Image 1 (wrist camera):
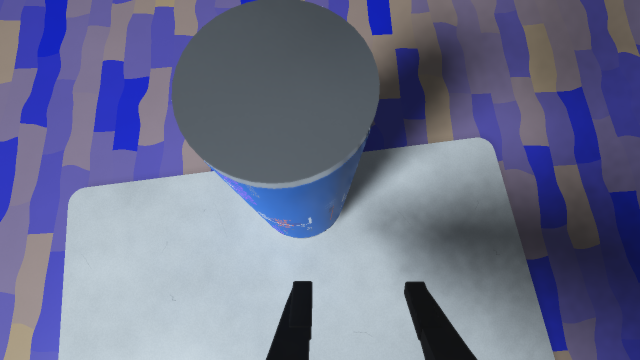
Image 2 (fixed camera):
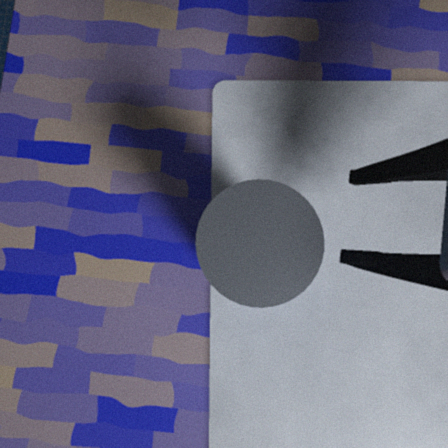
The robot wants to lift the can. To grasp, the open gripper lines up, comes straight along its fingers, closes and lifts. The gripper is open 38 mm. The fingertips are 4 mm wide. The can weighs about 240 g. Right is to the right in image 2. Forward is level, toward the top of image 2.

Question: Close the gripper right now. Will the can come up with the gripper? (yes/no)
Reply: no
